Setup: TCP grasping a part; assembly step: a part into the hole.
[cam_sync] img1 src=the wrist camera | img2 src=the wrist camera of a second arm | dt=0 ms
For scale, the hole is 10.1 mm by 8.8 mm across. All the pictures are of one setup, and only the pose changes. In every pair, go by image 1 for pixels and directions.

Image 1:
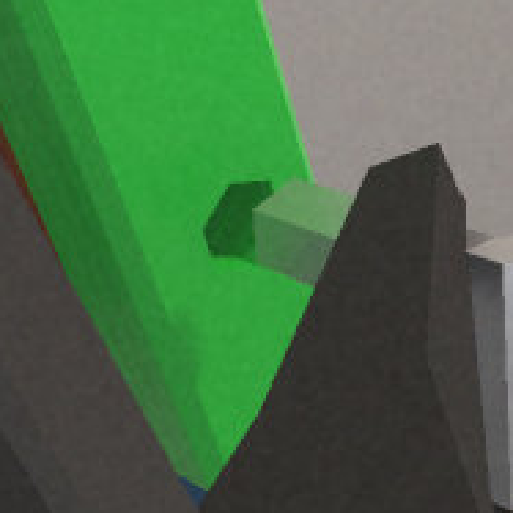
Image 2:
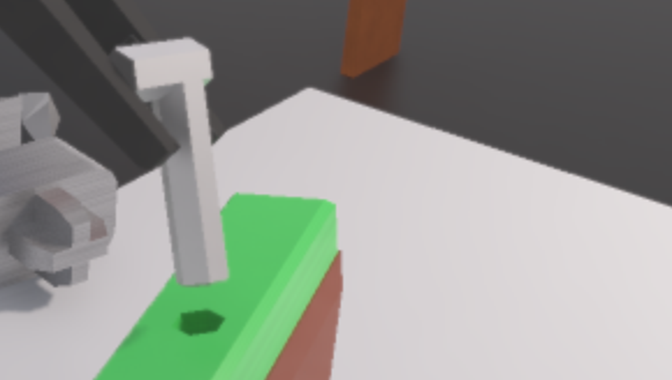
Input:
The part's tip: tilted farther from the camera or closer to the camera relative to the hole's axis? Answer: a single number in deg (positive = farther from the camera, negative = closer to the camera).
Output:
18
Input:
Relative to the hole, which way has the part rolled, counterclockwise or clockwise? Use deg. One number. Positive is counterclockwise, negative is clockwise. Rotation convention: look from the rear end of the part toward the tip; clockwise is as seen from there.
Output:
-23
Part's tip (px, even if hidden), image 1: (294, 229)

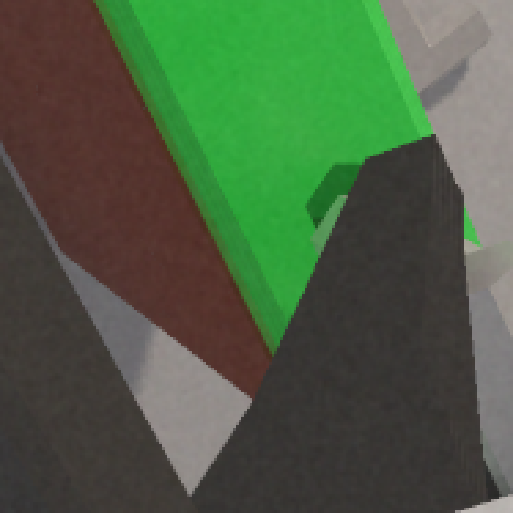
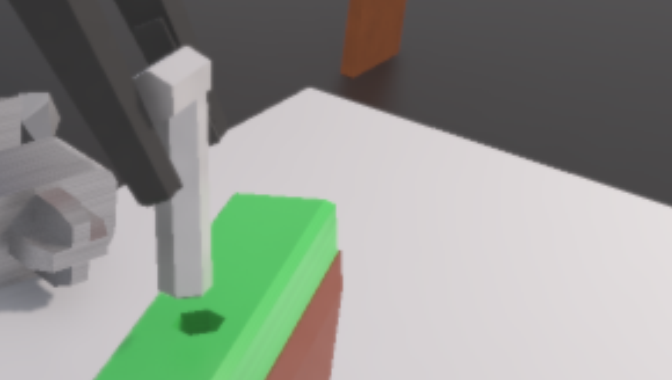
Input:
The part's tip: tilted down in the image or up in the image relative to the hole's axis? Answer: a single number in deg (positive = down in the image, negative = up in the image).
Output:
6
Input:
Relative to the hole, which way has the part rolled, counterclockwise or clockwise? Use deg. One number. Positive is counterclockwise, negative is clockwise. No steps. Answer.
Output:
0
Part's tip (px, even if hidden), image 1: (360, 239)

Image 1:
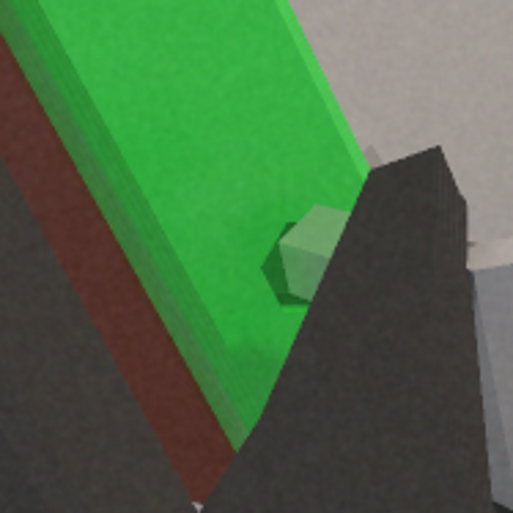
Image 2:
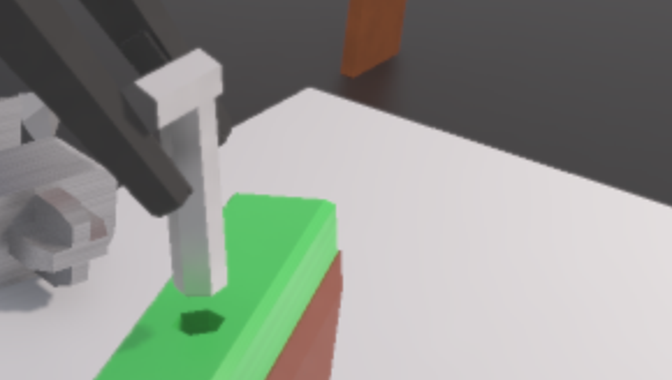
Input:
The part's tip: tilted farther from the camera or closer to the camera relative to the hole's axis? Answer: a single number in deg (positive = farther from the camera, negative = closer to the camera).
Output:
1
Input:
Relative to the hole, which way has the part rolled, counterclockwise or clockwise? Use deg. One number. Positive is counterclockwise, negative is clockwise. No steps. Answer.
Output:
-15
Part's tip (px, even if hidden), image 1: (324, 254)
